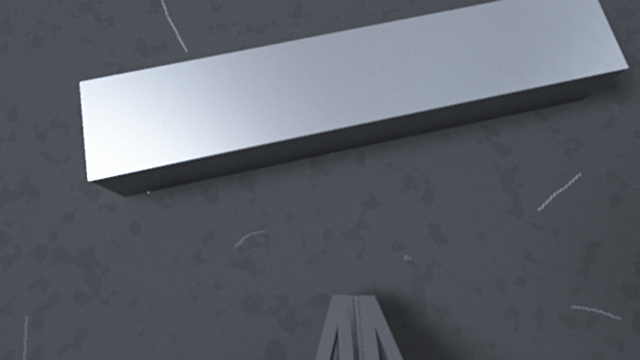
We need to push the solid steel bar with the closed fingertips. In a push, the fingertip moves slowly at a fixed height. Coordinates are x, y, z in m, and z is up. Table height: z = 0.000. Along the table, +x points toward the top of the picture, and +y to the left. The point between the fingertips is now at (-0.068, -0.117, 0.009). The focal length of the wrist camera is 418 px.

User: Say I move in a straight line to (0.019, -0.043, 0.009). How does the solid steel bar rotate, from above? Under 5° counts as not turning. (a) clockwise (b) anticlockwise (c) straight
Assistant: a

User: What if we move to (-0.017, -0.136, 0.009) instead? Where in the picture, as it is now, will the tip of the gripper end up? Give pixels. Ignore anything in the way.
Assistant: (414, 129)
